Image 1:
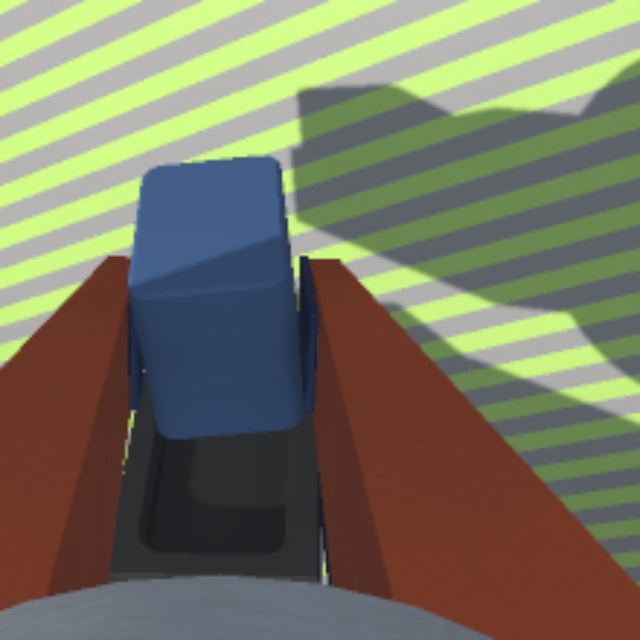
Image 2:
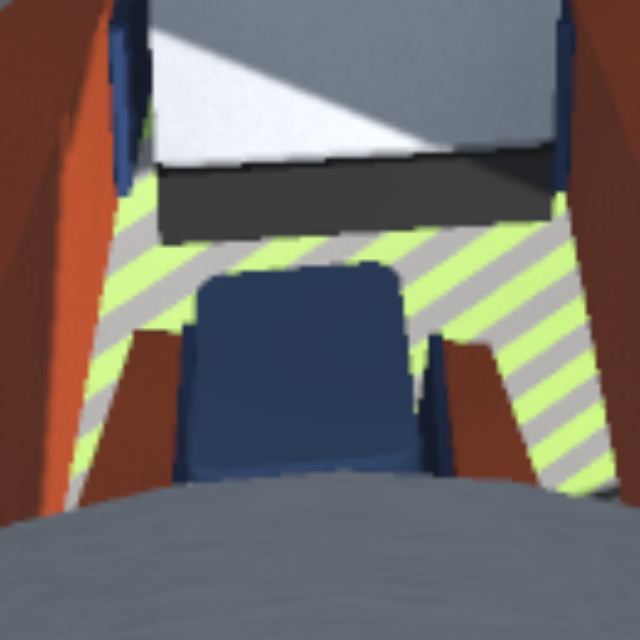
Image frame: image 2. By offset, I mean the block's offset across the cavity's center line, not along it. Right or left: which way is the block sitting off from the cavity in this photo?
left
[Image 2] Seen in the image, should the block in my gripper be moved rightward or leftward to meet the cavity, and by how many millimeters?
Rightward, 3.3 mm
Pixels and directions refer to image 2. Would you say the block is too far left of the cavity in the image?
Yes
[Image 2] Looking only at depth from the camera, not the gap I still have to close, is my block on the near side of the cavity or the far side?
It's on the near side.
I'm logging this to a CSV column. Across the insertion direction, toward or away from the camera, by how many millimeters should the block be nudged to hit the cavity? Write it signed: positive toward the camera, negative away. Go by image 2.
-1.7
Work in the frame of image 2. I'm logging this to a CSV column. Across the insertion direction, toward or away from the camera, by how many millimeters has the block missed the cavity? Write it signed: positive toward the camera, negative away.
1.7
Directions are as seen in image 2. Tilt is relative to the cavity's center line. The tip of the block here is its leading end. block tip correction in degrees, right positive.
3
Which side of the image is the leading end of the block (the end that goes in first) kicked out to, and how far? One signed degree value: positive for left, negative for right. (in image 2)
3°
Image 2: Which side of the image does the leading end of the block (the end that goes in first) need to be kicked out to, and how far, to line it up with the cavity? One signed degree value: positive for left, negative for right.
-3°
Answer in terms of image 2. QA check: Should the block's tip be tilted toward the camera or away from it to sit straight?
The tip should be tilted 2° away from the camera.
